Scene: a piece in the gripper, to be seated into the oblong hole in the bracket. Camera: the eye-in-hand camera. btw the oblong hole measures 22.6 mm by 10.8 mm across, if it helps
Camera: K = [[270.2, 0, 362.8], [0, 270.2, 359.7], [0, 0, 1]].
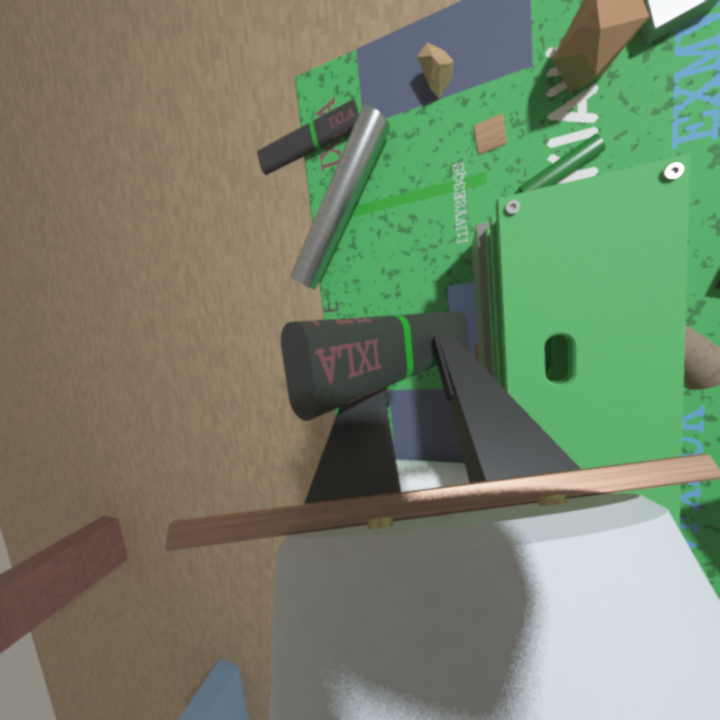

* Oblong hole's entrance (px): (559, 359)
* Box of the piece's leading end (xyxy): [448, 311, 468, 354]
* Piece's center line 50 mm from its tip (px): (406, 345)
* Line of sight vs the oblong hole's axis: 20°
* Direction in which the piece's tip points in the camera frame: [0.62, -0.16, 0.77]
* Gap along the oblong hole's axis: 3 mm
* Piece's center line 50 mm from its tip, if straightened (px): (461, 342)
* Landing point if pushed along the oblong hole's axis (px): (458, 332)
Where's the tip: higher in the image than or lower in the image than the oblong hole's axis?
Higher
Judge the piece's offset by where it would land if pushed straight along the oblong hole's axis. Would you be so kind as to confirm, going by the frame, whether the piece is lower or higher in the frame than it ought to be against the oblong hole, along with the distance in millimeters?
Higher, 11 mm
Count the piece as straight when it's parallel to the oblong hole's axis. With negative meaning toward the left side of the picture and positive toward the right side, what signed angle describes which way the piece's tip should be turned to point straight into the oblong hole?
-20°
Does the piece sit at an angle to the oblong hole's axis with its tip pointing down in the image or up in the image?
Up
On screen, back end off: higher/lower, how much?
Lower, 2°
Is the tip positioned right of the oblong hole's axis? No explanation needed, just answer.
No
